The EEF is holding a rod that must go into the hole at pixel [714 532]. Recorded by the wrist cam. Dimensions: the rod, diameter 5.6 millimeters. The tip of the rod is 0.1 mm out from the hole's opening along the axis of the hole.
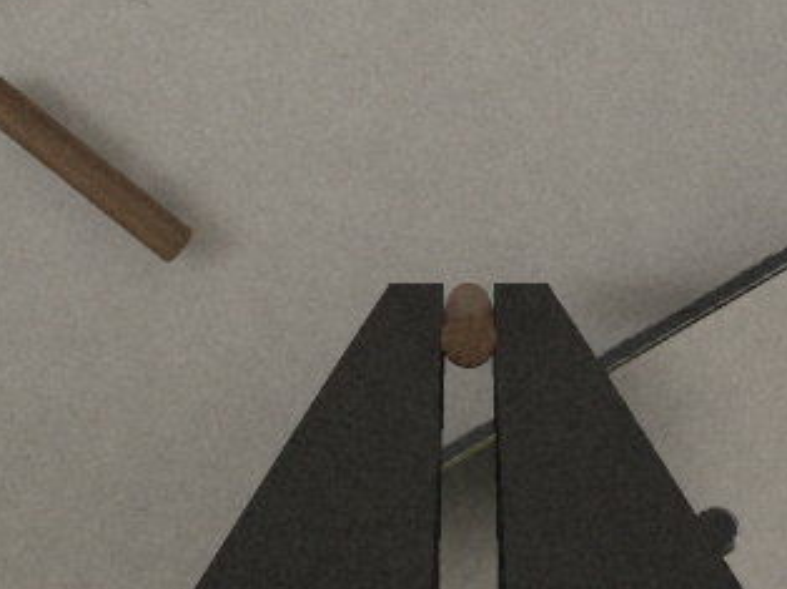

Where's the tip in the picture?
(468, 304)
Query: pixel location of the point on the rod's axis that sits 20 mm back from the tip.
(468, 325)
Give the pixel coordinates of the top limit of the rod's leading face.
(468, 282)
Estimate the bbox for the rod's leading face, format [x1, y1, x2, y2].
[446, 282, 490, 326]
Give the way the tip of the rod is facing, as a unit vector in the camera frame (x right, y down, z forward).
[0.00, -0.15, 0.99]
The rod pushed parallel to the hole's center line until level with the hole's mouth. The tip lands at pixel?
(468, 304)
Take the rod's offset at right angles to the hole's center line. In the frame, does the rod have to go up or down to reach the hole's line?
It has to go down in the frame.
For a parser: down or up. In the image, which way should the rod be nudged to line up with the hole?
down
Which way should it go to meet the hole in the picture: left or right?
Right
